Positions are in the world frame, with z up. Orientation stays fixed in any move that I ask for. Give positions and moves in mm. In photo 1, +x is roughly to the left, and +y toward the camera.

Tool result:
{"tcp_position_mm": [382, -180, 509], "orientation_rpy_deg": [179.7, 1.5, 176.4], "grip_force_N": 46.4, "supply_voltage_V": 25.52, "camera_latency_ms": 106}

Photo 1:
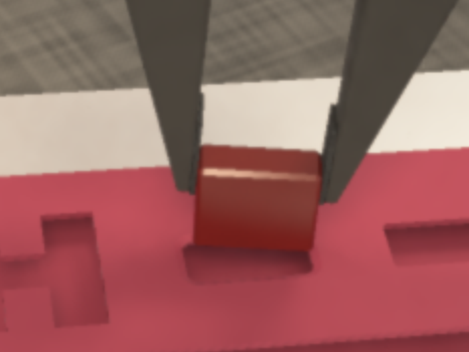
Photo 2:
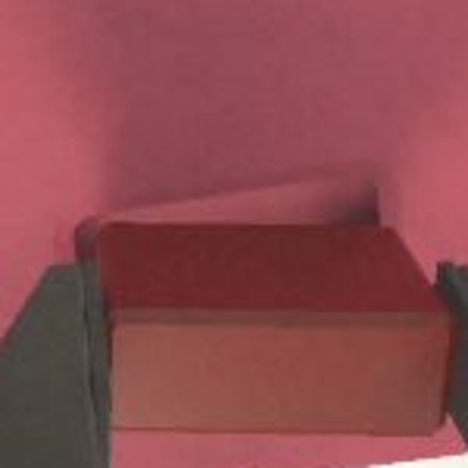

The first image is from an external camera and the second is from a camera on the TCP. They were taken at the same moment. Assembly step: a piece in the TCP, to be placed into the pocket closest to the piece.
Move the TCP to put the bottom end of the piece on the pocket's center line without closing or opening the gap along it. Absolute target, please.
[383, -179, 509]

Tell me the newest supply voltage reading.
25.52 V
